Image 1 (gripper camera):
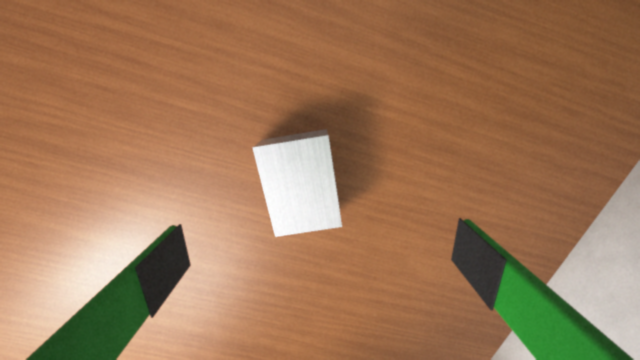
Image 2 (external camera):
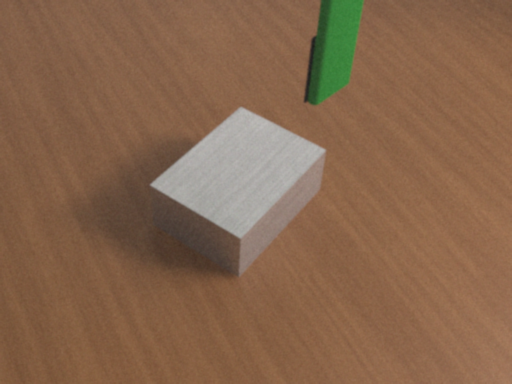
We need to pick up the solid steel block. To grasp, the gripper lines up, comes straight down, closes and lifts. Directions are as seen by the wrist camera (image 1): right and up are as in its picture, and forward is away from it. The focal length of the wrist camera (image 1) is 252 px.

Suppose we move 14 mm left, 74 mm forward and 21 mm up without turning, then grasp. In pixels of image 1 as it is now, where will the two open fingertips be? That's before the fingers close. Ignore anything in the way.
(224, 185) and (376, 182)

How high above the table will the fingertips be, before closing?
16 mm

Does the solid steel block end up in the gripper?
Yes

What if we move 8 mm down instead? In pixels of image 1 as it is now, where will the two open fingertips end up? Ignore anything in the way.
(186, 266) and (454, 261)

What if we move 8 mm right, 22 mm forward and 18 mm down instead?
(228, 271) and (446, 267)

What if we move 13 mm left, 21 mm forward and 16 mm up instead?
(182, 200) and (402, 195)

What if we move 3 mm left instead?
(179, 245) and (447, 239)
